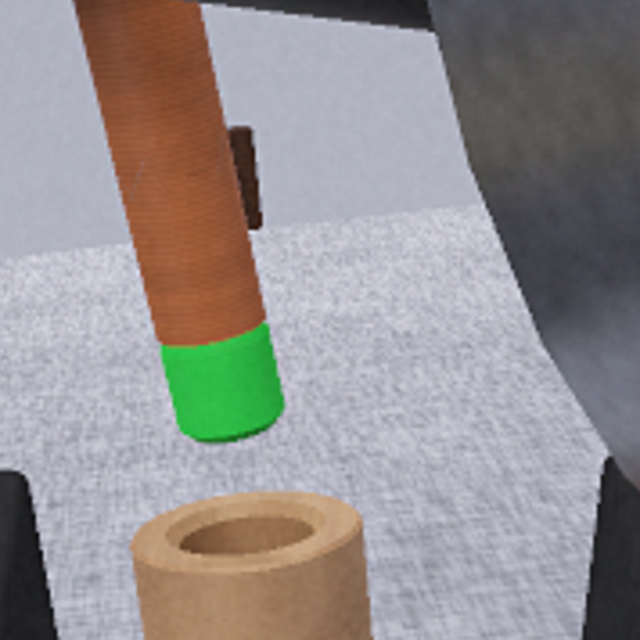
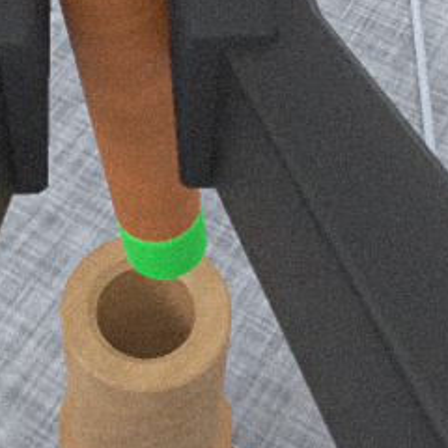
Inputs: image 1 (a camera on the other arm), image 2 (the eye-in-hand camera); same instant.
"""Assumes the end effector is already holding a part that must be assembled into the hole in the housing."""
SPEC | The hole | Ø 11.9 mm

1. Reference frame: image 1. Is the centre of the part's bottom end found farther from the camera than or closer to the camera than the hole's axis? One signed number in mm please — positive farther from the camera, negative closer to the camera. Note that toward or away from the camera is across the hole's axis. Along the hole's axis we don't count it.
4.3
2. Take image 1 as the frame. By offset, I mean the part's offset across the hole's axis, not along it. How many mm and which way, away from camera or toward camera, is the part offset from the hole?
4.3 mm away from the camera.
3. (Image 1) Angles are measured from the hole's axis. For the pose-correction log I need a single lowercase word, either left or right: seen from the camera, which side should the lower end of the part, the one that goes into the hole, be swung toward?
left
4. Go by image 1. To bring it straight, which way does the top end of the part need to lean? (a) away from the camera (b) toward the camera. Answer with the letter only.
a
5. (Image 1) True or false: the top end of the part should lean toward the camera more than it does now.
False
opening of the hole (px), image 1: [245, 526]
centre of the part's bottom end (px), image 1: [234, 426]
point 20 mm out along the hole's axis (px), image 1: [218, 297]
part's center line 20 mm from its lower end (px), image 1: [182, 199]
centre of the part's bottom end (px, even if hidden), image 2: [166, 246]
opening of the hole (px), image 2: [145, 307]
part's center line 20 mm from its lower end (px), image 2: [145, 146]
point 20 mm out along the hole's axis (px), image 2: [146, 215]
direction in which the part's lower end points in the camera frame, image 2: [0.14, 0.68, 0.72]
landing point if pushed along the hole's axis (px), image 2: [165, 280]
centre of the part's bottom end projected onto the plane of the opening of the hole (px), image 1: [244, 511]
